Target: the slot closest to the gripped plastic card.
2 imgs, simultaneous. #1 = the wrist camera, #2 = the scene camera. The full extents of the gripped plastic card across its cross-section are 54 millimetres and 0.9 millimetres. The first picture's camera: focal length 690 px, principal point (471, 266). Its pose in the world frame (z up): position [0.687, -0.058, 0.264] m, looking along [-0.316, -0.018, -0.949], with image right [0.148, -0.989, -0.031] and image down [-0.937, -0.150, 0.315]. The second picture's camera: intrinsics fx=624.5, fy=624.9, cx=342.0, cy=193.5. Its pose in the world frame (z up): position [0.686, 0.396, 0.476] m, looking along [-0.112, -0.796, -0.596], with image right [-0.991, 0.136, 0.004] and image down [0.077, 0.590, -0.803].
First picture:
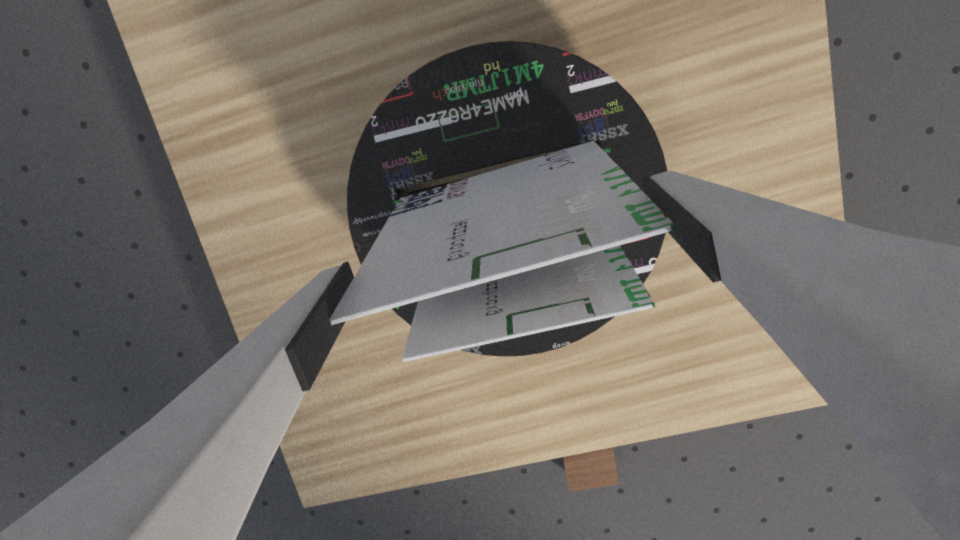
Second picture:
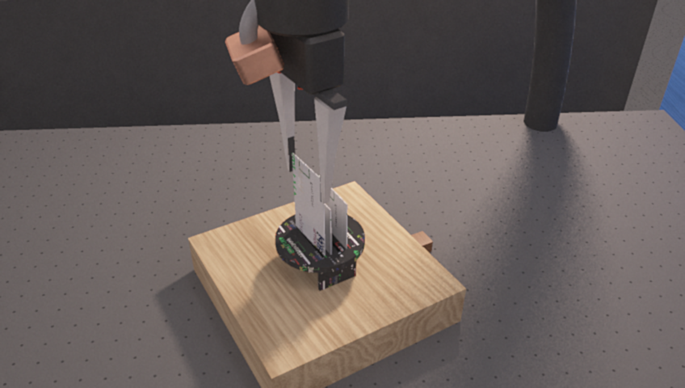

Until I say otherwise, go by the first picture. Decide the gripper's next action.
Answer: Twist the gripped plastic card 3° clockwise, as seen from its back end. Then guide it straight in.
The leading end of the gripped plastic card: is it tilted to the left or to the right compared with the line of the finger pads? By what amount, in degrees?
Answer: 0°
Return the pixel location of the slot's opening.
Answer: (496, 170)
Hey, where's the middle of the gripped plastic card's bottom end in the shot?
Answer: (495, 171)
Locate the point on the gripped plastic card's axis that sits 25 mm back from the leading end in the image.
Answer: (496, 191)
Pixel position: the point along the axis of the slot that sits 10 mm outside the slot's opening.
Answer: (496, 177)
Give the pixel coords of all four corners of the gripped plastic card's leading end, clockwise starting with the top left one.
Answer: (405, 196), (588, 142), (589, 145), (406, 199)
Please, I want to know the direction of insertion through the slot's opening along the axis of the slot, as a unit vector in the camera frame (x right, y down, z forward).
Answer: [0.03, -0.31, 0.95]
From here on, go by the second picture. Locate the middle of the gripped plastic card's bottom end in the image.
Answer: (310, 240)
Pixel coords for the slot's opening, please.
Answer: (309, 240)
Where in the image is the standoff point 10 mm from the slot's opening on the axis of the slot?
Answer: (309, 232)
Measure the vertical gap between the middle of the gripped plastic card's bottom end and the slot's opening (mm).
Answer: 0.2
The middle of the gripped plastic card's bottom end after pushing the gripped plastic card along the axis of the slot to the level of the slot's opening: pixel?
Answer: (310, 240)
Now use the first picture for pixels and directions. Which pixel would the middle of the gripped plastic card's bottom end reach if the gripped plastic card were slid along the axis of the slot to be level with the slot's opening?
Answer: (495, 171)
